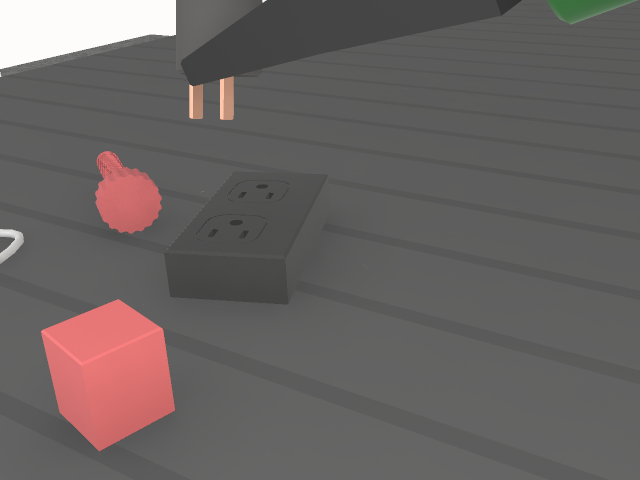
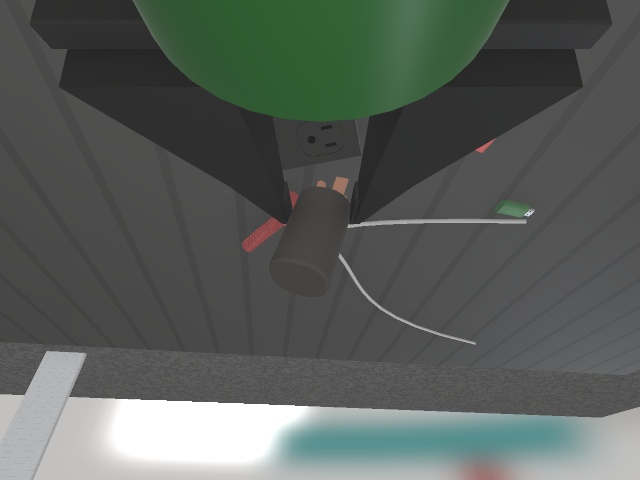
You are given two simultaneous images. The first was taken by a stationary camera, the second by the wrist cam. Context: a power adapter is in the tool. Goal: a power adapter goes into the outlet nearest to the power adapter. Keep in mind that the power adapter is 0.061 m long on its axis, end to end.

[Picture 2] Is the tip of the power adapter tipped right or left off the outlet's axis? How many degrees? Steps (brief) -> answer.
Tip at (332, 185)
50 mm back along its center line: (305, 261)
If it were straight, that would be at (334, 261)
The difference has a component of 29.1 px left
At about 2.22 px/mm, that's 29.1 / 2.22 = 13.1 mm
Its tail end leans asin(13.1 / 50) = 15° that way, so its tip points right
=> Right, 15 deg
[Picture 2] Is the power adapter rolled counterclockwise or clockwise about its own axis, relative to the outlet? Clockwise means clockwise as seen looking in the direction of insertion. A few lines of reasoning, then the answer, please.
Across its tip, its midline runs from (317, 182) to (347, 188)
Matched to the outlet, that would run from (318, 185) to (347, 185)
So it's rolled about 13° clockwise
=> Clockwise
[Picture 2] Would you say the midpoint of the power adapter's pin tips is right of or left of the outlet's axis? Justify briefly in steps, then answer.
Tip at (332, 185), outlet at (320, 137)
Gap along the axis ≈ 47.0 mm
Pushed straight in, it lands at (331, 133)
Its miss has a component of 11.0 px right
Scale that way ≈ 1.61 px/mm
Offset = 11.0 / 1.61 = 6.8 mm
=> Right
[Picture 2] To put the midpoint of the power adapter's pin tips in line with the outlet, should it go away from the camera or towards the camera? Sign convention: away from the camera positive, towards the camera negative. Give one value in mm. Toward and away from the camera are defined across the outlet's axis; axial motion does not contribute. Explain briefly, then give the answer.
Picture 2: tip at (332, 185), outlet at (320, 137)
Picture 1: tip at (218, 119), outlet at (232, 228)
Let g be the gap along the axis, d the offset away from picture 2's camera, and s the offset to the right in picture 2
s ≈ 6.8 mm
In picture 2 it looks 24.0 mm out along the axis: 0.57 g + 0.82 d - 0.02 s = 24.0
In picture 1 it looks 40.1 mm out along the axis: 0.92 g + 0.21 d - 0.34 s = 40.1
Solving: g = 46.8 mm, d = -3.1 mm
=> +3.1
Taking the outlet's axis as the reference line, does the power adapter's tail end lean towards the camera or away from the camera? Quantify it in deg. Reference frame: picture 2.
Away, 2 deg
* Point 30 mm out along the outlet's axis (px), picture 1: (225, 157)
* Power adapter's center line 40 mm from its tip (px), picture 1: (219, 5)
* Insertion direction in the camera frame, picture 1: [0.04, 0.91, 0.42]
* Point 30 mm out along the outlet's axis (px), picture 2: (320, 169)
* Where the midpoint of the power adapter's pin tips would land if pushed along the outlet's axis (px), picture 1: (230, 236)
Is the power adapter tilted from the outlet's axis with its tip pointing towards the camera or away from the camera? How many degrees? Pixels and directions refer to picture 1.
Towards, 14 deg
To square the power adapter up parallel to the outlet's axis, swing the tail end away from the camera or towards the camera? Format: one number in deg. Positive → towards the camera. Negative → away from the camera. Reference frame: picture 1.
+14
